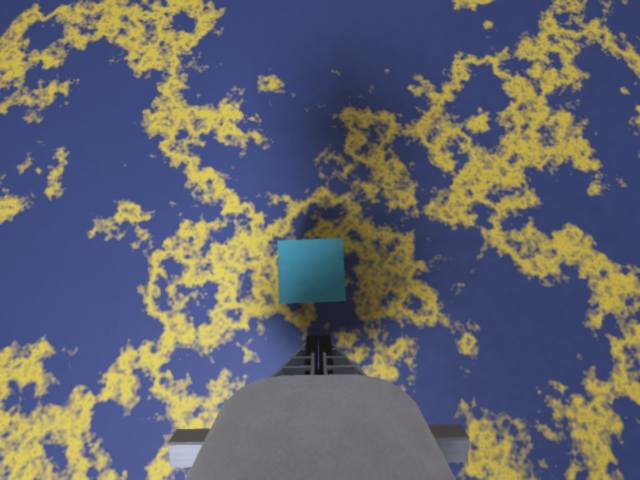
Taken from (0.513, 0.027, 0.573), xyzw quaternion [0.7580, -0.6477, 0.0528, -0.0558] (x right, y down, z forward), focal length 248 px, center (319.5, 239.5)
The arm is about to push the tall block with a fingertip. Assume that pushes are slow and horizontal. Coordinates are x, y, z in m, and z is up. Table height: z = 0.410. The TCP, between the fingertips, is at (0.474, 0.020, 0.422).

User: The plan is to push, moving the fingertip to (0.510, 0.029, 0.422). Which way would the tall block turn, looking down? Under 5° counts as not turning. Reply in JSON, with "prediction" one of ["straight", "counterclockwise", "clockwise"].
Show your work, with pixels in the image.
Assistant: The push goes from (318, 348) to (314, 283).
In the image, it goes mostly up.
The center of mass is at (312, 272).
The push's line passes through the center of mass.
Pushing up, through the center of mass, slides it with almost no turn.
Answer: {"prediction": "straight"}

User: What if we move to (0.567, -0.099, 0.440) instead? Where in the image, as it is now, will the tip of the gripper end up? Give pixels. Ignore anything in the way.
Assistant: (557, 217)

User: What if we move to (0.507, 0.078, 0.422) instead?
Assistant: (231, 275)

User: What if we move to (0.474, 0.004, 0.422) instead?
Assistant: (346, 352)
